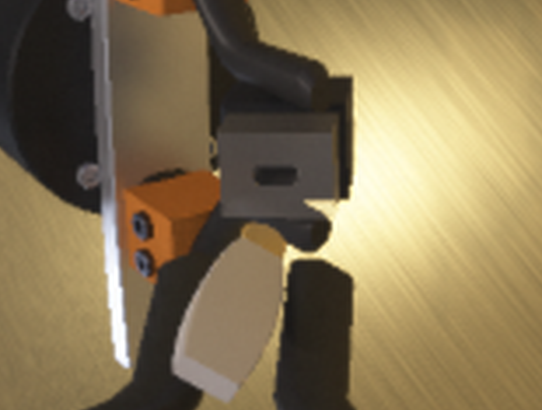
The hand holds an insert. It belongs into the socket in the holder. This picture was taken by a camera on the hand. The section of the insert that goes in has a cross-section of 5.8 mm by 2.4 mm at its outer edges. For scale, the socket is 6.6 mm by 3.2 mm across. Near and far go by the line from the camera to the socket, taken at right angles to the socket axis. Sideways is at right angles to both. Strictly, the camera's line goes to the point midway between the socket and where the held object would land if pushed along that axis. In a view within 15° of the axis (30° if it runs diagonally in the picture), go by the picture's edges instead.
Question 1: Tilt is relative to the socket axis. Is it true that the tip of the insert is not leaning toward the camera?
Yes
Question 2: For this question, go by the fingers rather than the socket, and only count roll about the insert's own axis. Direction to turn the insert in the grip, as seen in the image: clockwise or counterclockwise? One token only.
counterclockwise
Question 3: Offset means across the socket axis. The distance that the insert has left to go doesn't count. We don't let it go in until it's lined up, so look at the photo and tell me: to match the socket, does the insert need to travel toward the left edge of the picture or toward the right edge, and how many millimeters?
Toward the left edge, 1.7 mm
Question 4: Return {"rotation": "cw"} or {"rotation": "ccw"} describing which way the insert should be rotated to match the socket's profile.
{"rotation": "ccw"}
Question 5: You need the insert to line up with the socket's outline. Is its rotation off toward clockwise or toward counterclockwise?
It's off toward clockwise.
